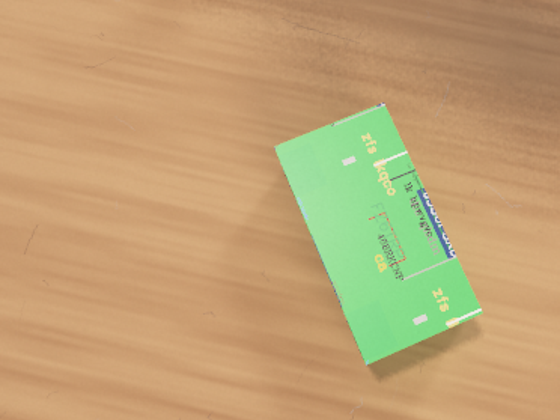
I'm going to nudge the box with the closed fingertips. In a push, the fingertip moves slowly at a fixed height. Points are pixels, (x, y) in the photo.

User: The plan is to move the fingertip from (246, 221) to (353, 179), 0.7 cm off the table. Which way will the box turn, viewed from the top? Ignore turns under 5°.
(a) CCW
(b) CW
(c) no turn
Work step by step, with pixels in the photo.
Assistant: In the photo, it goes mostly right.
The center of mass is at (374, 235).
The push's line passes above the center of mass.
Pushing right, above the center of mass, turns it clockwise.
Answer: b
